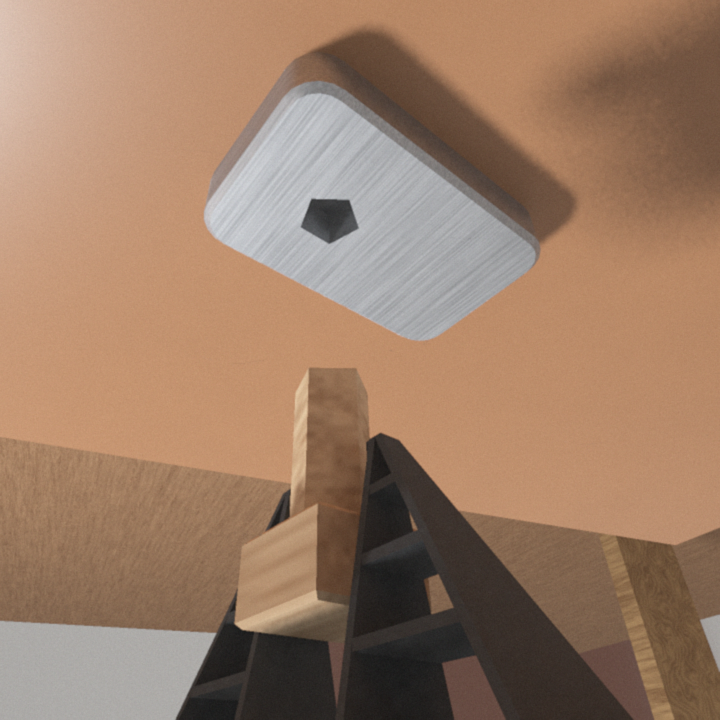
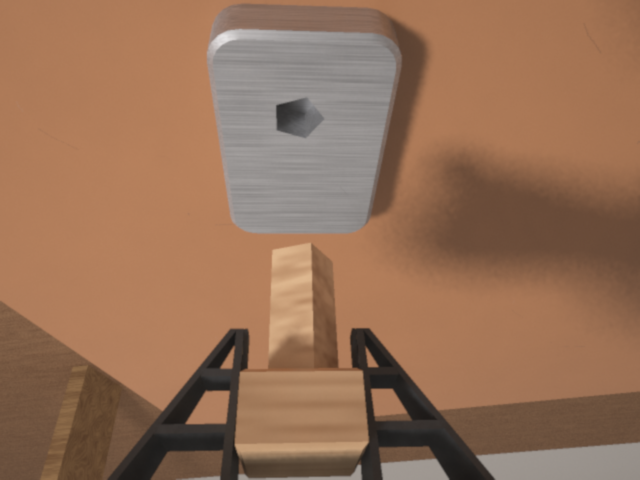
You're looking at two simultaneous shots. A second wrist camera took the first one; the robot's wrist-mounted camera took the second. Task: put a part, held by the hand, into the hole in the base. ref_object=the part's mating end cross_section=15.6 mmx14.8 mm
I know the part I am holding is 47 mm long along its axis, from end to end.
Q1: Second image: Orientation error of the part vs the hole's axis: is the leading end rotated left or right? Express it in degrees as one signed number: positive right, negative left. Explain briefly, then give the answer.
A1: Leading end at [299, 261]
30 mm back along its center line: [300, 378]
If it were straight, that would be at [300, 379]
The difference has a component of 0.2 px left
At about 4.76 px/mm, that's 0.2 / 4.76 = 0.0 mm
Its rear end leans asin(0.0 / 30) = 0° that way
=> 0
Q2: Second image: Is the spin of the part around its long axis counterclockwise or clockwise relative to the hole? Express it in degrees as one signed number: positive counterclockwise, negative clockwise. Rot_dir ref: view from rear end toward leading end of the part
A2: 0
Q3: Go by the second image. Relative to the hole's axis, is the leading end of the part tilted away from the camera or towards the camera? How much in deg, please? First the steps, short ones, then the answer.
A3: If it were straight, the part would be seen about 55° from end-on
It's seen about 55° from end-on
Its rear end leans 55 - 55 = 0°
=> 0°
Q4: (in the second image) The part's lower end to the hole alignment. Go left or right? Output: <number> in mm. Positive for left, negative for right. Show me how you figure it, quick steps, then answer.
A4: Leading end at [299, 261], hole at [298, 118]
Gap along the axis ≈ 55.0 mm
Pushed straight in, it lands at [298, 118]
Its miss has a component of 0.5 px right
Scale that way ≈ 3.16 px/mm
Offset = 0.5 / 3.16 = 0.2 mm
=> 0.2
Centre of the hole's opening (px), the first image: [329, 220]
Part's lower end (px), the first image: [331, 386]
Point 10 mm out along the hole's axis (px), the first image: [330, 244]
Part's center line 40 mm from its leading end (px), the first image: [332, 580]
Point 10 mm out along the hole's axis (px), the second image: [298, 139]
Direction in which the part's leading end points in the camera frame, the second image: [-0.03, -0.79, 0.61]
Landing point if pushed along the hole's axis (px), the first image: [330, 219]
